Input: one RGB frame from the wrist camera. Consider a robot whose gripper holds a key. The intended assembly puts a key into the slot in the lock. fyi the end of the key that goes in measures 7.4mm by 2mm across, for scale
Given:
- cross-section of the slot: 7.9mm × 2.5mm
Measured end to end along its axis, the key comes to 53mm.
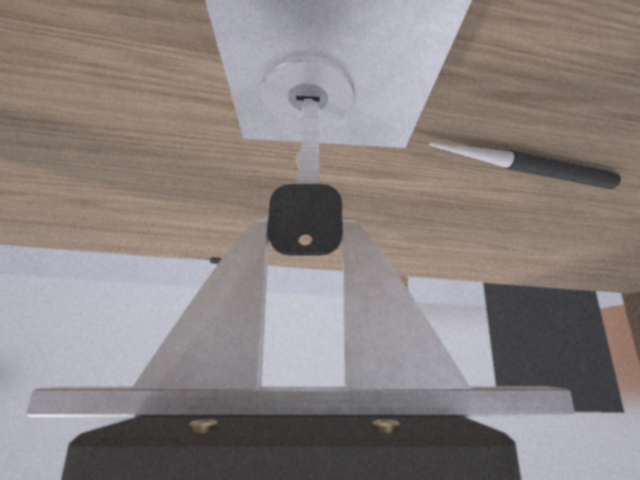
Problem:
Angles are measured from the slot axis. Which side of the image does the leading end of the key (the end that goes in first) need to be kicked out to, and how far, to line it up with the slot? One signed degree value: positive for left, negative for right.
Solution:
-2°

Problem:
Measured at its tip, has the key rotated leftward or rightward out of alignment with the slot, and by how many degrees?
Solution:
Leftward, 2°

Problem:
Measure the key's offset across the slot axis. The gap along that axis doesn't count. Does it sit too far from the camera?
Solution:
Yes.
